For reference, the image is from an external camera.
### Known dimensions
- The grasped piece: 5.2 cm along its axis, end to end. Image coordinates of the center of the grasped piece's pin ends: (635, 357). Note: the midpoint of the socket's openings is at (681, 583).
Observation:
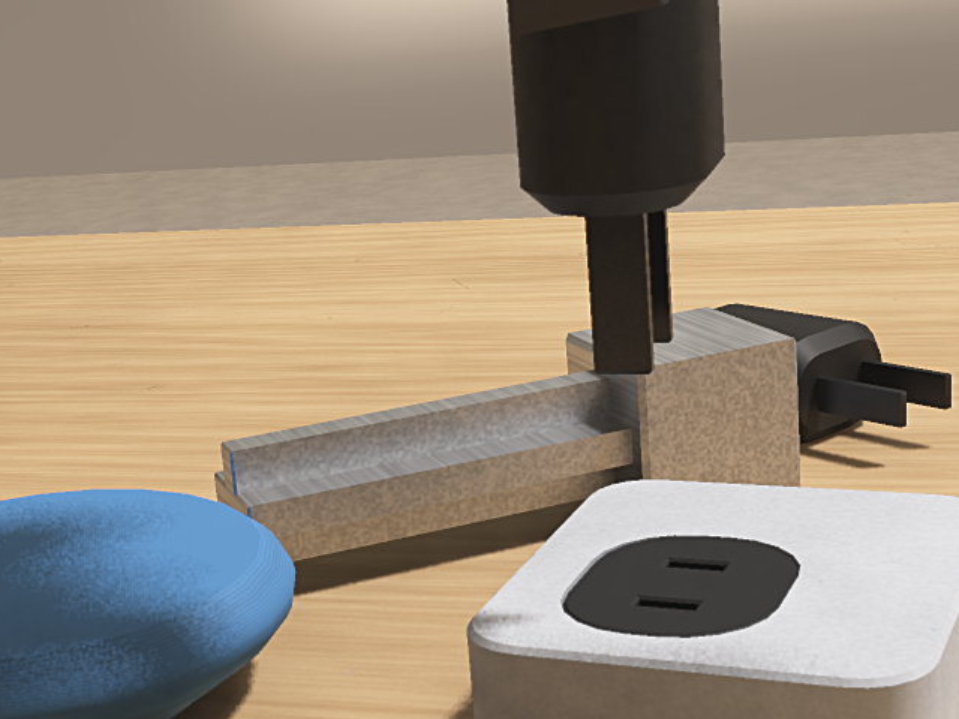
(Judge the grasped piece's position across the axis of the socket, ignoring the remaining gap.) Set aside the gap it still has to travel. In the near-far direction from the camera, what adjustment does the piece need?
Move it farther from the camera.
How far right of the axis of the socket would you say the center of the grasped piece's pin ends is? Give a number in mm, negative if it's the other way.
-4
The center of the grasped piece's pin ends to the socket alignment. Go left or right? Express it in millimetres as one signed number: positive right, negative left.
4
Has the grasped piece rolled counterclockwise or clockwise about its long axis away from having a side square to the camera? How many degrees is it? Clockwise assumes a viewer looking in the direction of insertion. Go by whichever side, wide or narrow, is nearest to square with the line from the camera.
clockwise, 11 deg
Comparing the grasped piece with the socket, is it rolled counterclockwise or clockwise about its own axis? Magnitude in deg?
counterclockwise, 7 deg
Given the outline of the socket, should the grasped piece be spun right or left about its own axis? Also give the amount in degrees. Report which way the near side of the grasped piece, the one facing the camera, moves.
left, 7 deg
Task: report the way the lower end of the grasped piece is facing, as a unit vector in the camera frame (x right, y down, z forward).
[0.10, 0.95, 0.29]
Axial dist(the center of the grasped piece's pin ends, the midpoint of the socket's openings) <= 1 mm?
no
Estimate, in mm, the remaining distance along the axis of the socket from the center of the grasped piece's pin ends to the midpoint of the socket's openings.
32 mm
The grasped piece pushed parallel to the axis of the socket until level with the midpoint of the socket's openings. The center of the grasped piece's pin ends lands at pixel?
(649, 621)
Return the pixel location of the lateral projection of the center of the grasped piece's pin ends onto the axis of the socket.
(668, 329)
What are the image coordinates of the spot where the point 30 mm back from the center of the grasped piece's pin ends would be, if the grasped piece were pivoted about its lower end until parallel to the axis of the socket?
(619, 87)
